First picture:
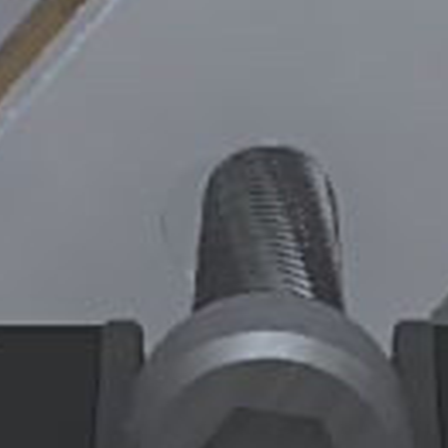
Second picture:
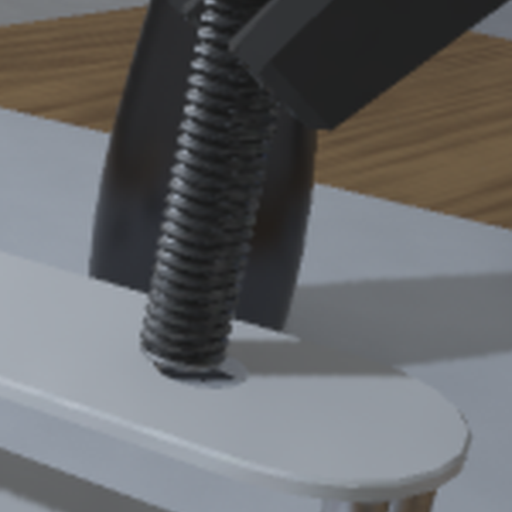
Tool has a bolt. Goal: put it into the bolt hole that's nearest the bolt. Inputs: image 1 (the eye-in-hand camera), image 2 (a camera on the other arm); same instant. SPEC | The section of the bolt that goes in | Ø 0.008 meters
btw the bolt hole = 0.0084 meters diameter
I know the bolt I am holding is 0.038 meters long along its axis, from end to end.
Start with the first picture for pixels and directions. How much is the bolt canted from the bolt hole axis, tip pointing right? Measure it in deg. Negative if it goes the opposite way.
0
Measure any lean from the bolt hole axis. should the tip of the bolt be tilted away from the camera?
yes
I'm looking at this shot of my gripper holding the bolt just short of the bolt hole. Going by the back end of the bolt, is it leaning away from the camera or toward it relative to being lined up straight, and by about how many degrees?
Away from the camera, 2°
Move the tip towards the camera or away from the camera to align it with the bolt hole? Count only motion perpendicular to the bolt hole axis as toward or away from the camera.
Away
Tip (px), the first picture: (269, 203)
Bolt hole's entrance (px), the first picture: (232, 223)
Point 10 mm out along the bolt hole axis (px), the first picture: (229, 273)
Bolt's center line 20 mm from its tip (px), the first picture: (268, 324)
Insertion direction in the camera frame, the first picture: [0.00, -0.02, 1.00]
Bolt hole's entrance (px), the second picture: (201, 367)
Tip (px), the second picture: (181, 354)
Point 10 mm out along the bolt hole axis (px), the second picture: (219, 262)
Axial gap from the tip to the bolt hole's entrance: 0 mm
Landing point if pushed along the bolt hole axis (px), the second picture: (180, 357)
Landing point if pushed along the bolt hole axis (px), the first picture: (269, 202)
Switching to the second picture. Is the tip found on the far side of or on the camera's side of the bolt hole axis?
Far side
